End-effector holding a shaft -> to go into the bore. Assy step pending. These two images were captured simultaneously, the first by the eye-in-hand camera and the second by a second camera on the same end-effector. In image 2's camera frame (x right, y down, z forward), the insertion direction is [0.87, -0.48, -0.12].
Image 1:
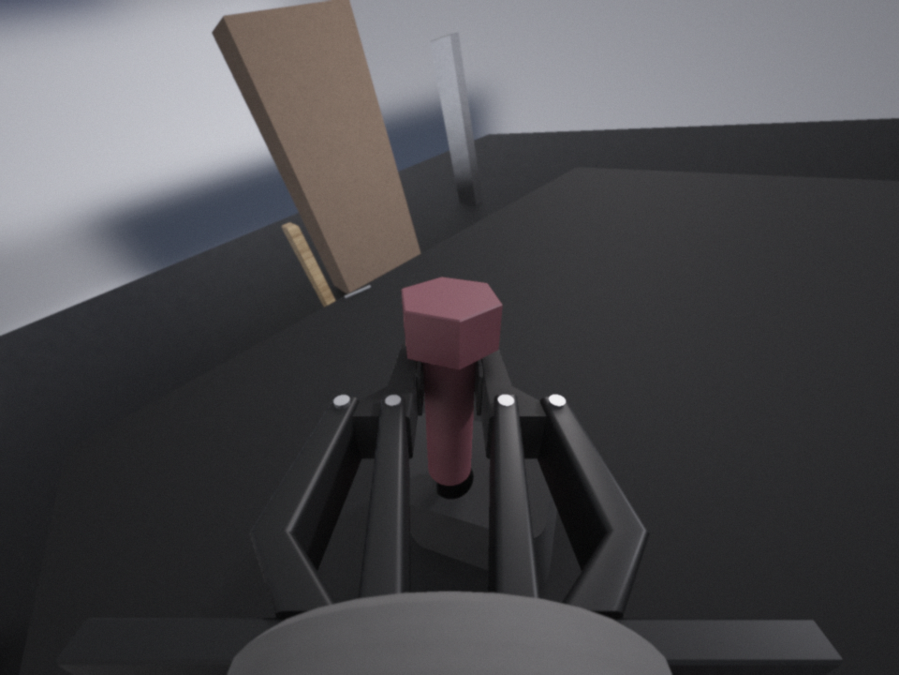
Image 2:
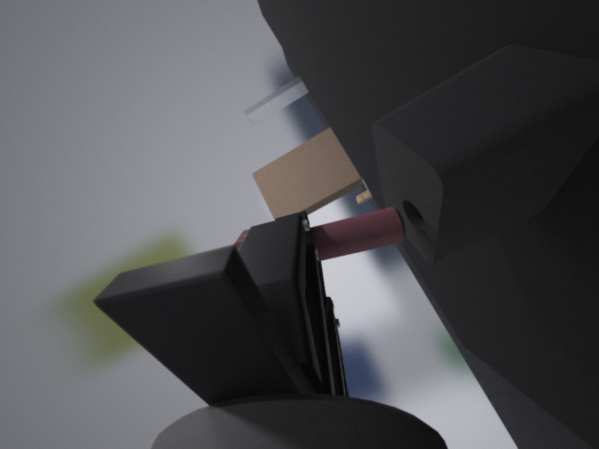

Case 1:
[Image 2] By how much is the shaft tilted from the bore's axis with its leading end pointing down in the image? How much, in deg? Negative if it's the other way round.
14
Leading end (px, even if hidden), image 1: (449, 469)
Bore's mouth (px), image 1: (452, 478)
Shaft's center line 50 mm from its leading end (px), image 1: (449, 387)
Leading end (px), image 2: (399, 224)
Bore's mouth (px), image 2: (414, 216)
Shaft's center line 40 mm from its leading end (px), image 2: (328, 241)
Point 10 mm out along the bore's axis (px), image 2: (397, 225)
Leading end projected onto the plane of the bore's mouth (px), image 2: (414, 216)
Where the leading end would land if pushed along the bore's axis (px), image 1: (452, 478)
